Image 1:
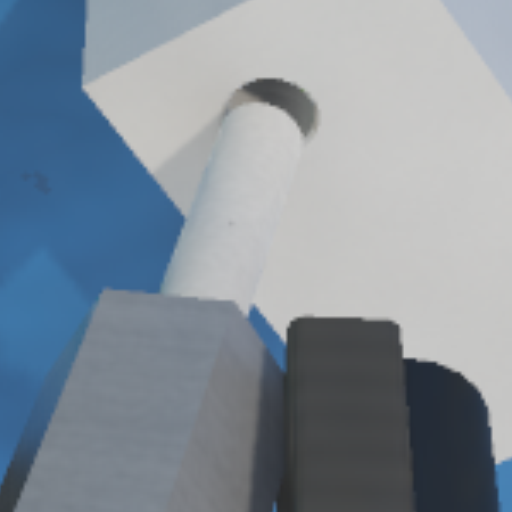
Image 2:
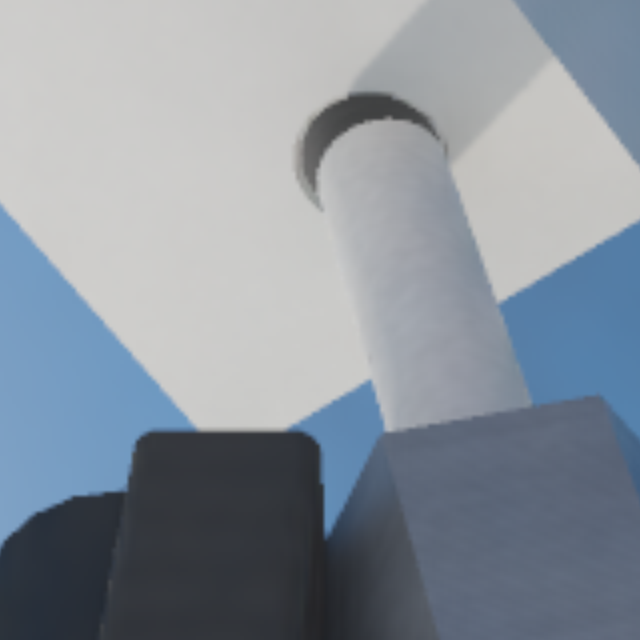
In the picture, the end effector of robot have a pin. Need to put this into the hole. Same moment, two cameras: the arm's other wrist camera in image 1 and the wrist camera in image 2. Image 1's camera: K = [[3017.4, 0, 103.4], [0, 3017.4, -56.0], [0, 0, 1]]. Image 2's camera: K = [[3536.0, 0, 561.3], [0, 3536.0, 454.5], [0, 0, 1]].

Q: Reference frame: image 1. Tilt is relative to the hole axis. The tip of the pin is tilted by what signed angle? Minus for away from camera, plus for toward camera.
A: -3°

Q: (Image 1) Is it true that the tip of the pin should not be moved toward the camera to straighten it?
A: No

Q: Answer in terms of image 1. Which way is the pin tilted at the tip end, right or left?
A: Right

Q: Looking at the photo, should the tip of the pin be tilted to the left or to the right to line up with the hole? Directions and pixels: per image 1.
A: To the left.

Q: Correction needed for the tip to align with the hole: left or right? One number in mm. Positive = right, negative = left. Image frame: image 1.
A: 0.6
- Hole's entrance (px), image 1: [269, 118]
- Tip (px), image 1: [261, 138]
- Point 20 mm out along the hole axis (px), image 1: [274, 310]
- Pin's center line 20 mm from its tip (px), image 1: [199, 315]
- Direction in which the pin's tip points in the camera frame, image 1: [0.23, -0.48, 0.85]
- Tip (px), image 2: [382, 177]
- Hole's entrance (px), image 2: [371, 160]
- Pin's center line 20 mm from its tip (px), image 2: [469, 448]
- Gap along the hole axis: 1.9 mm
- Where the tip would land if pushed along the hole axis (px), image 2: [384, 154]
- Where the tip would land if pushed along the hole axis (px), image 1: [260, 121]
